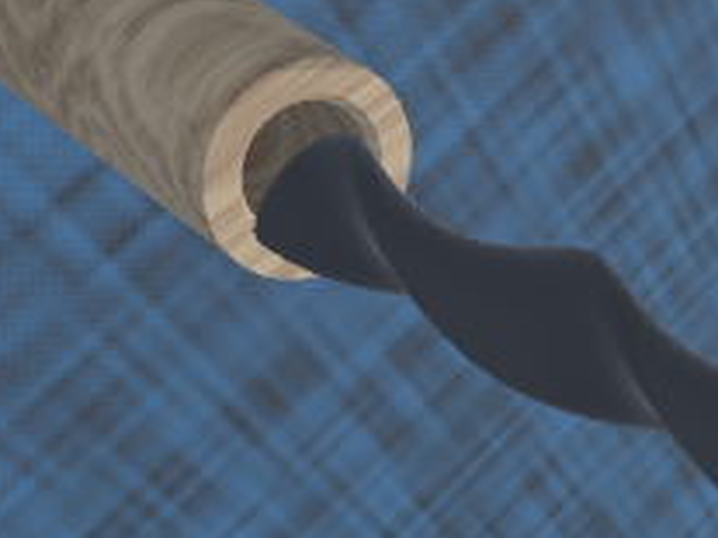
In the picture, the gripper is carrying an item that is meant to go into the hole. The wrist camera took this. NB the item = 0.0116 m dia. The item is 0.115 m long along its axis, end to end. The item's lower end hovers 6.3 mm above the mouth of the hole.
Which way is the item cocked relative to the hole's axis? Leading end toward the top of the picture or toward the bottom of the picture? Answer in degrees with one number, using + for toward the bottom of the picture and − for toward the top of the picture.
4.7

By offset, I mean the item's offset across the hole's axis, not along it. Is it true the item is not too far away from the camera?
Yes

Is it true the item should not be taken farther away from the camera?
No

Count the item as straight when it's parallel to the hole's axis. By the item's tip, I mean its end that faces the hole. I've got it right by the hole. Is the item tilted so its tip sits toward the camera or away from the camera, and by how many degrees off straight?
Tip away from the camera, 3.9°

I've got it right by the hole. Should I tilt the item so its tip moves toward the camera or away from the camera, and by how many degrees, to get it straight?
Tip toward the camera, 3.9°

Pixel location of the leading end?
(304, 189)

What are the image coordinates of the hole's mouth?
(311, 172)

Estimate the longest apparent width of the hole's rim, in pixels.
141 px

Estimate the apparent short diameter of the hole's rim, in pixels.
118 px

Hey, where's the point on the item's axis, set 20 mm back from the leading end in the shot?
(455, 269)

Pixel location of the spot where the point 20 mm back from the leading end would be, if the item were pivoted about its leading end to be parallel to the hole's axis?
(455, 294)

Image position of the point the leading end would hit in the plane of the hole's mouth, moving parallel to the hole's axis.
(260, 158)
